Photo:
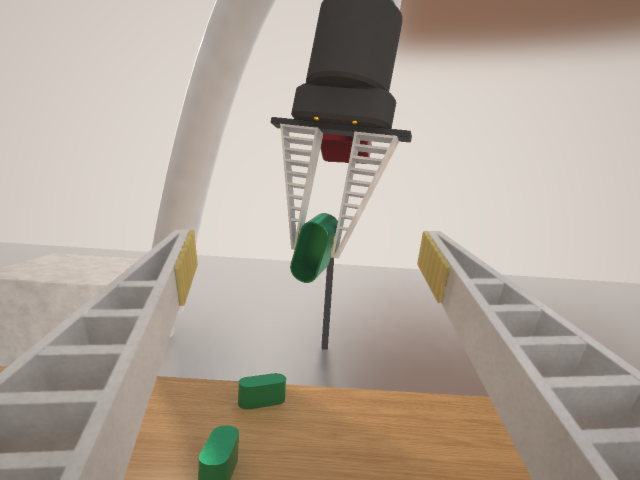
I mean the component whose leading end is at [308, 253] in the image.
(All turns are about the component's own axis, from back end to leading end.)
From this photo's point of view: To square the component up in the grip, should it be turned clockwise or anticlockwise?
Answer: anticlockwise
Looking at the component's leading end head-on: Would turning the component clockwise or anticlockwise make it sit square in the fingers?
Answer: anticlockwise
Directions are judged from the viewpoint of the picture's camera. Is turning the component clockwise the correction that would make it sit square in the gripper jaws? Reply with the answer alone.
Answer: no
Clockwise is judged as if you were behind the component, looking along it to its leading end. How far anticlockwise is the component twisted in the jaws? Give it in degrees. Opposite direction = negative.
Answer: 13
